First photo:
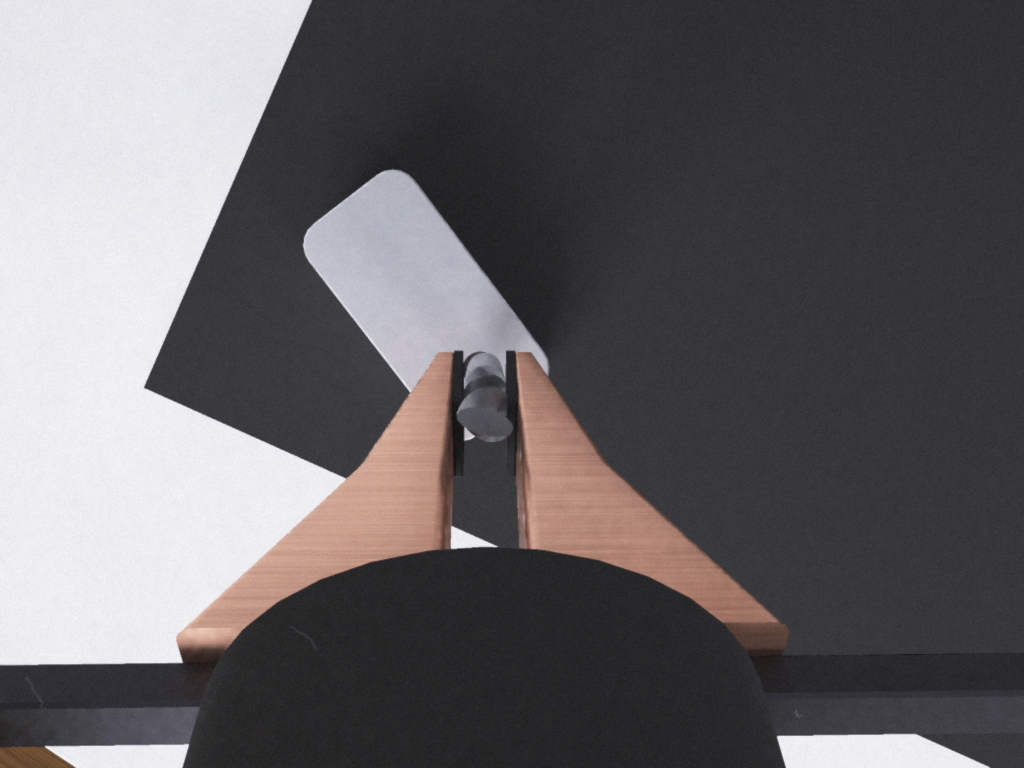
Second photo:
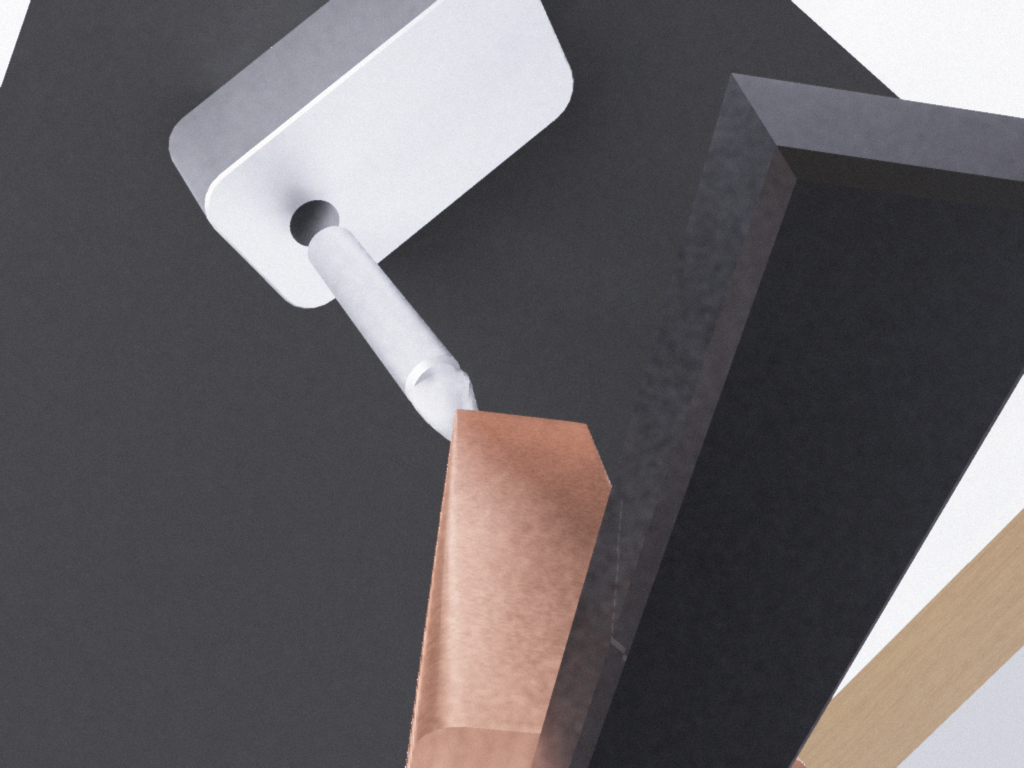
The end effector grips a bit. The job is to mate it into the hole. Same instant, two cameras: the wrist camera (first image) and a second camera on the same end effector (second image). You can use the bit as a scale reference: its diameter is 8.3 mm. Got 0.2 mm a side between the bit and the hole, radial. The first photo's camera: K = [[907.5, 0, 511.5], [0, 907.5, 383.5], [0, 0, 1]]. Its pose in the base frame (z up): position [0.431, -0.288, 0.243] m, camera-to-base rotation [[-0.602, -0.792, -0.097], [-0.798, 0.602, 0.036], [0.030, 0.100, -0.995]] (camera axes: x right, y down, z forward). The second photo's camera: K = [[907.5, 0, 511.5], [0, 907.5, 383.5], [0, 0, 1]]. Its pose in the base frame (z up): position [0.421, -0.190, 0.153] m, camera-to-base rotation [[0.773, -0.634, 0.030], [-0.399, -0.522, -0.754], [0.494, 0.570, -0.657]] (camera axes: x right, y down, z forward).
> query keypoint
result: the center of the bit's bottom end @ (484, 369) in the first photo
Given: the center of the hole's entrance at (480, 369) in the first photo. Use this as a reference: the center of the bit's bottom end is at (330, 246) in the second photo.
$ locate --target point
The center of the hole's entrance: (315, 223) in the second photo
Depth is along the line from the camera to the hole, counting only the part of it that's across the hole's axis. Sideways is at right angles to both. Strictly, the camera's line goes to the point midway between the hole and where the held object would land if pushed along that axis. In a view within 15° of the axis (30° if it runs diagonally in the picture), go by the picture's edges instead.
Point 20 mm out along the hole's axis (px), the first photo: (479, 376)
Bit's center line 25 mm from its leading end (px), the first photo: (484, 380)
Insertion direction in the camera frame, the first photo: [-0.03, -0.10, 0.99]
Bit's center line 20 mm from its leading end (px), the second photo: (379, 310)
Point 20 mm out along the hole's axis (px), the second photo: (361, 283)
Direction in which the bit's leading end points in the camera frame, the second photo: [-0.49, -0.57, 0.66]
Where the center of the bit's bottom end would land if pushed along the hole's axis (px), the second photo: (316, 229)
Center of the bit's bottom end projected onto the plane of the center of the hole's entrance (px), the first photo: (484, 367)

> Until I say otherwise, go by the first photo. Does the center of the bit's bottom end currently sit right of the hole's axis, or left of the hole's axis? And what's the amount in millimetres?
1.1 mm right

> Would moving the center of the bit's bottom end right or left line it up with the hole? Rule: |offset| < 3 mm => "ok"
ok

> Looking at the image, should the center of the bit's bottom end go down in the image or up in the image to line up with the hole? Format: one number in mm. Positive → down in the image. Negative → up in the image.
0.4

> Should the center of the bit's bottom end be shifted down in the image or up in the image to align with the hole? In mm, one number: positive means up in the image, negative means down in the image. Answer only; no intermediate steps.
-0.4
